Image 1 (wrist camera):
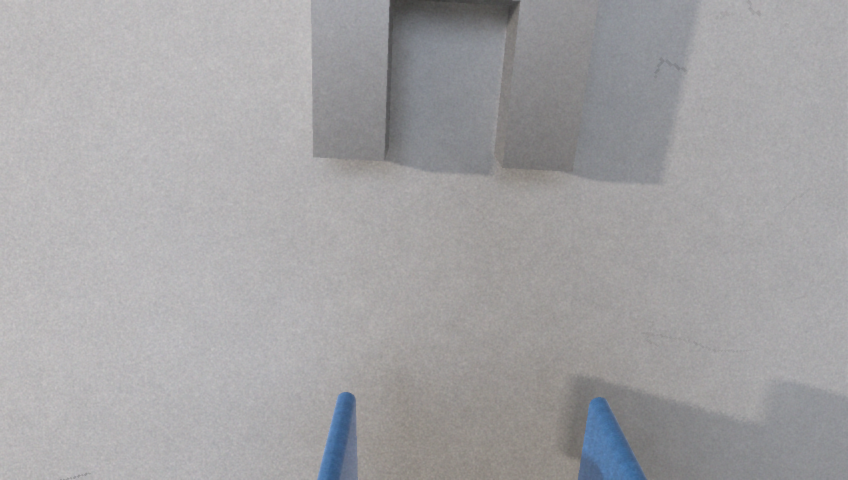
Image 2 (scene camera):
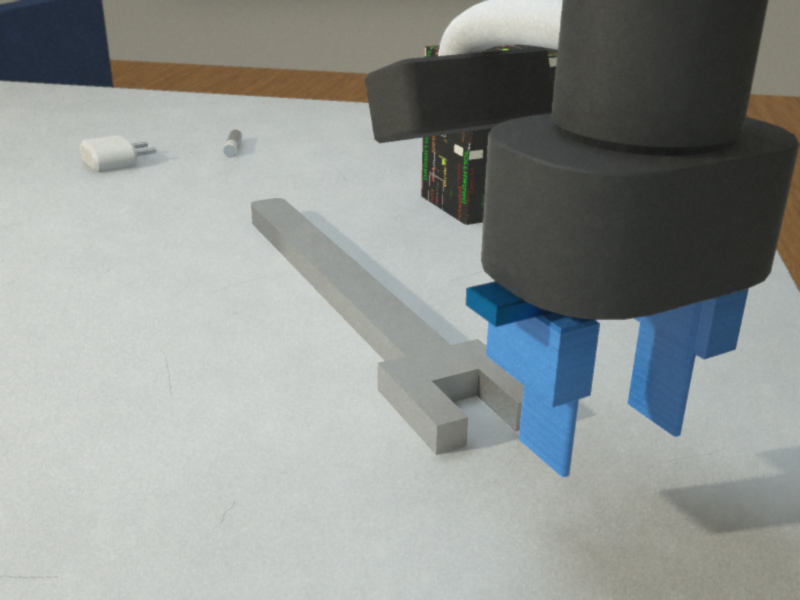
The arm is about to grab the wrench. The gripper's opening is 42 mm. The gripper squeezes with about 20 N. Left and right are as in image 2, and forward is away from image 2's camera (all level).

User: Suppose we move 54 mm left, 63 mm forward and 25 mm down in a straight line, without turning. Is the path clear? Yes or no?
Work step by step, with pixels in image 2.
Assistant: Path of the gripper's tip: (600, 438) to (424, 397)
Height above the table: 29 mm to 4 mm
After 57 mm, a finger hits the wrench at (511, 381).
Answer: No
